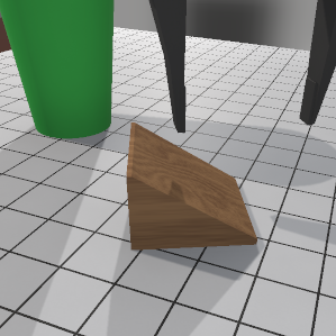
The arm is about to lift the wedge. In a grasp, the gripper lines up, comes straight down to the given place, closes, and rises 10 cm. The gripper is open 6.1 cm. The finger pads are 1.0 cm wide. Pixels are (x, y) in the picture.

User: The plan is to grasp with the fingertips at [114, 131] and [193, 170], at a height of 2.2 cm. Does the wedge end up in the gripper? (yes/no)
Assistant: no
